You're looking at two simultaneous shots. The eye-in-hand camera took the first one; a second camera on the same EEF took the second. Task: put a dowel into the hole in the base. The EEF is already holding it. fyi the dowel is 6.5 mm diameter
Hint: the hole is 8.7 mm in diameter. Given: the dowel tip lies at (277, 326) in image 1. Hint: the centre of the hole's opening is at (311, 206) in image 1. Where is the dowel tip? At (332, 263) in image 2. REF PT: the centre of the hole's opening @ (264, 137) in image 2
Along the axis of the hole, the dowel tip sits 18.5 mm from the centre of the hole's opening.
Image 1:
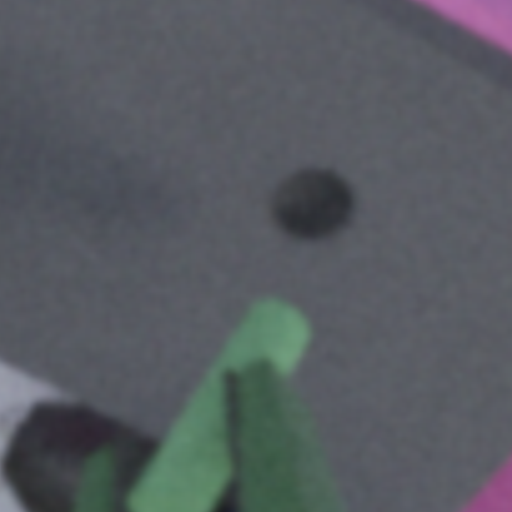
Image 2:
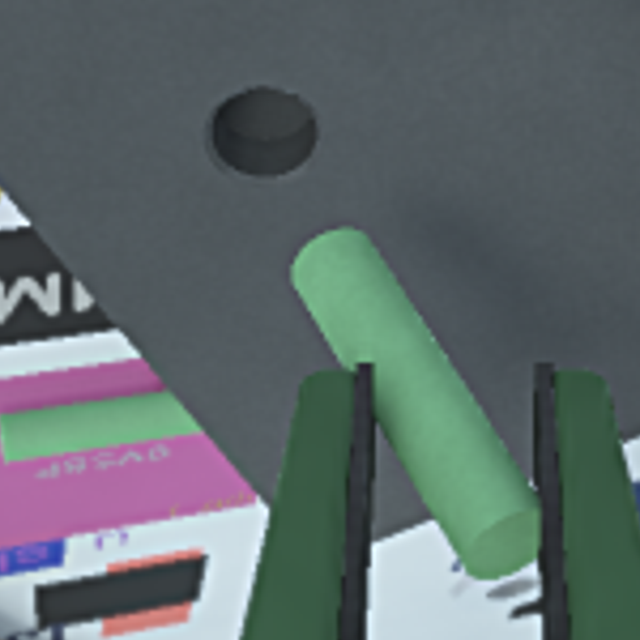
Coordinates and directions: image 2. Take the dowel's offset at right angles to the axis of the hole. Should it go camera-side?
No.
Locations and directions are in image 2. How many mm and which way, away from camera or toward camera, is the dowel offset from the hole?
1.3 mm toward the camera.
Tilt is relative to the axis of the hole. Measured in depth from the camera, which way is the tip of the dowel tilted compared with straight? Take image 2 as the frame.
Toward the camera
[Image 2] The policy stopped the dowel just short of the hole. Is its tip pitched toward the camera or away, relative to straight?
Its tip is pitched toward the camera.
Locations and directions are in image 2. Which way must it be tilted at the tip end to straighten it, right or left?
right
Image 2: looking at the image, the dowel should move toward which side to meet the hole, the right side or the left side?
the left side
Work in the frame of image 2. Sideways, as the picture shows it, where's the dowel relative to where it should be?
Too far right
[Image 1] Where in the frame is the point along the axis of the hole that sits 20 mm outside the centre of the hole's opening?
(315, 302)
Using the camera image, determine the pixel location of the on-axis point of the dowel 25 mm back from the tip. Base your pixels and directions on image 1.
(176, 492)
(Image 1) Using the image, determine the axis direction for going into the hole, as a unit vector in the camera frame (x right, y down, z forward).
[0.08, -0.58, 0.81]
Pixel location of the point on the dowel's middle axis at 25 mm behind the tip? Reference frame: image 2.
(484, 505)
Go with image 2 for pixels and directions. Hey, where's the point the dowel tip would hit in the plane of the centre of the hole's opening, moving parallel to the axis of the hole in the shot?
(325, 123)
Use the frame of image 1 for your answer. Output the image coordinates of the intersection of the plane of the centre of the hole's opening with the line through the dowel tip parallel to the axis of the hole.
(277, 236)
